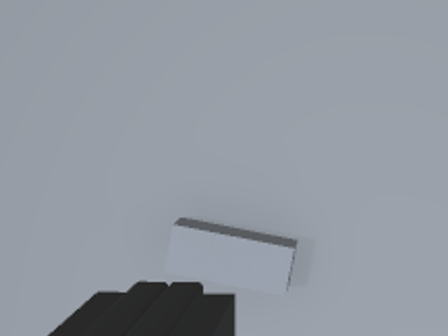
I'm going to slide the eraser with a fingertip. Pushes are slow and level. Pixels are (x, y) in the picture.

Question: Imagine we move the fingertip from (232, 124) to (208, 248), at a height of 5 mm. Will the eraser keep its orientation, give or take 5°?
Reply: No.
